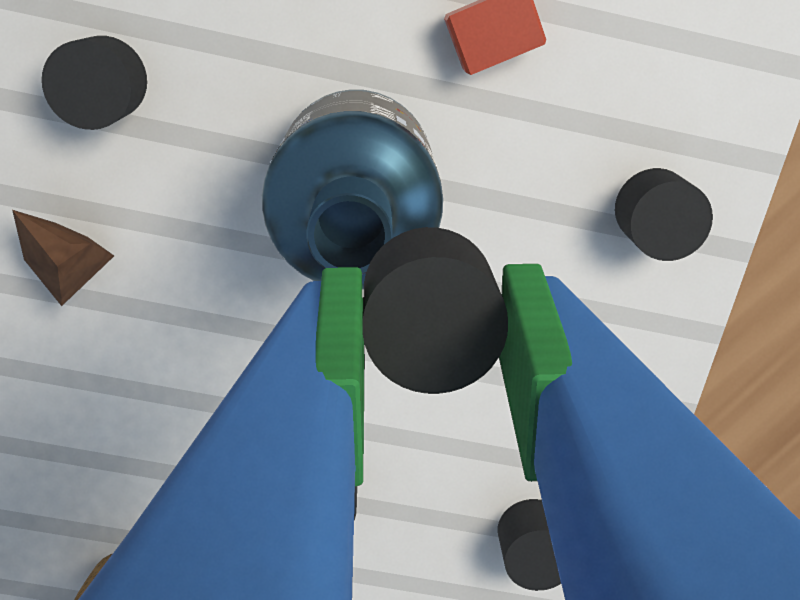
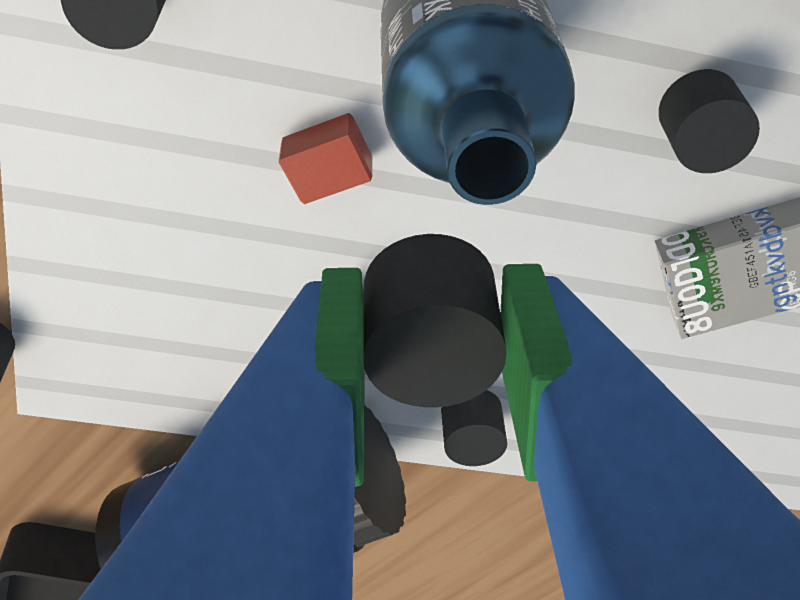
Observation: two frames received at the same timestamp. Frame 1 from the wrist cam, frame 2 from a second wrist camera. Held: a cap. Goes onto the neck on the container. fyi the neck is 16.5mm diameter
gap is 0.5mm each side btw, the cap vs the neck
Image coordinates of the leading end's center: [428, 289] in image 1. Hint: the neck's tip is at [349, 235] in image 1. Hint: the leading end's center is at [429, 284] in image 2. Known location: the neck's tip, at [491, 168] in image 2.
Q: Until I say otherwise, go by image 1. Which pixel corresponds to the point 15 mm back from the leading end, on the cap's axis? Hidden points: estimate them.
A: [434, 323]
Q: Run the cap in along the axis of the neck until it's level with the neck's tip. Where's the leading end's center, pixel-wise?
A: [419, 233]
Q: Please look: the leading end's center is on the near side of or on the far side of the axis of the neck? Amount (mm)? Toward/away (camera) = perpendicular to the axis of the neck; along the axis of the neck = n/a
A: near side, 0.1 mm
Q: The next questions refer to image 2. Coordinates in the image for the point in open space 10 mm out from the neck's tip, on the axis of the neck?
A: [497, 199]
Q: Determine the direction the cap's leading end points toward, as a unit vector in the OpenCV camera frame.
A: [-0.03, -0.65, 0.76]
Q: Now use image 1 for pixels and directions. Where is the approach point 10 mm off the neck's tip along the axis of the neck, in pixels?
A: [348, 250]
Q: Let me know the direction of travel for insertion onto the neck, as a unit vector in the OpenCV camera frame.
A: [-0.02, -0.34, 0.94]
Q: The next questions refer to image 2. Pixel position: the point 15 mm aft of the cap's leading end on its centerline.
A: [434, 352]
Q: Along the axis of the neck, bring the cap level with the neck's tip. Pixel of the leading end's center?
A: [419, 171]
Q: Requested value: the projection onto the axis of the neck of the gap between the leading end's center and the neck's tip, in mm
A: 33.0 mm
